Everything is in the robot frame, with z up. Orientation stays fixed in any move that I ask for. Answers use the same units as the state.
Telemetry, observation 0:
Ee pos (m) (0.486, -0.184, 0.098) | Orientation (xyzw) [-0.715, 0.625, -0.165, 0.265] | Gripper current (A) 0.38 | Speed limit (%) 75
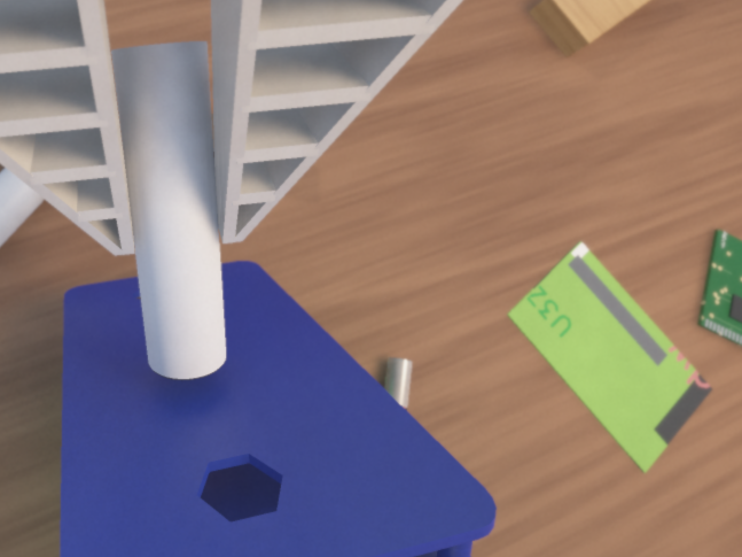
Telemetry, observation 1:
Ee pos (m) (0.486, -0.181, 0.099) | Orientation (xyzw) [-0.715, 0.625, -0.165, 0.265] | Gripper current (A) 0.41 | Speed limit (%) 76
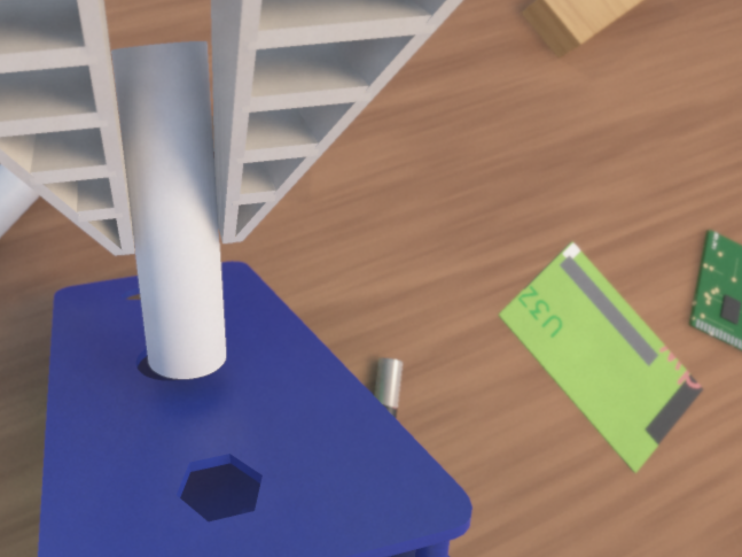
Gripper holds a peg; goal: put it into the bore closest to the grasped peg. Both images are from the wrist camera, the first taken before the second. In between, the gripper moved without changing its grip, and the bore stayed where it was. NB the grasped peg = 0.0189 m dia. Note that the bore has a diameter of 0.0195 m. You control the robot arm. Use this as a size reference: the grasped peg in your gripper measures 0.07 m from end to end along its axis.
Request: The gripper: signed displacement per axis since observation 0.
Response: (0.000, 0.003, 0.001)
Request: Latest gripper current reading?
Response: 0.41 A
